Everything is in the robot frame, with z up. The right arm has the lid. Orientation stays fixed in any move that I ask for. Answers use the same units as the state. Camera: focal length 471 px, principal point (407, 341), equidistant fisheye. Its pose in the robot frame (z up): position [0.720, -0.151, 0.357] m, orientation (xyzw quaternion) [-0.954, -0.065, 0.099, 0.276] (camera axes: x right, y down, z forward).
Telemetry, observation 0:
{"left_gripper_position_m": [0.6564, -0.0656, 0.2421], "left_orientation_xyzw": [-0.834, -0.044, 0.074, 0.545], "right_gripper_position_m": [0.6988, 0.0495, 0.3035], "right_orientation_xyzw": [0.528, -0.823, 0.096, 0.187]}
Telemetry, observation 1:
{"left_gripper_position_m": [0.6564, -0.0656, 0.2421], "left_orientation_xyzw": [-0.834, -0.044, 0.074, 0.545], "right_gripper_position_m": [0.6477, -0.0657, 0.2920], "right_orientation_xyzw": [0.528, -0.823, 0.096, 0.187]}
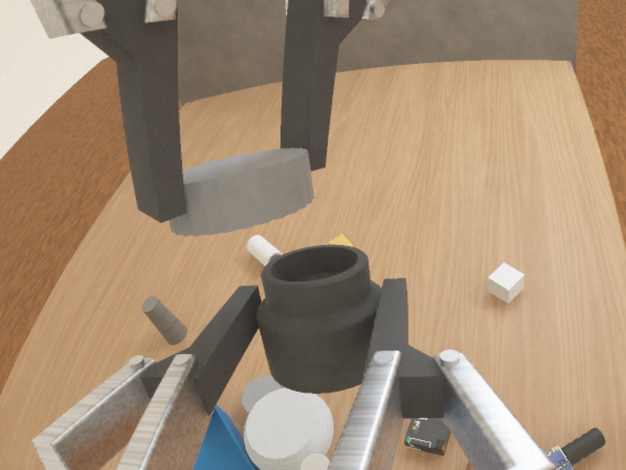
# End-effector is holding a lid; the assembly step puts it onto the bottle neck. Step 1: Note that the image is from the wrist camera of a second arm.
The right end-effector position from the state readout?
[0.6477, -0.0657, 0.2920]
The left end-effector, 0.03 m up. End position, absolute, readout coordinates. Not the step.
[0.6564, -0.0656, 0.2721]
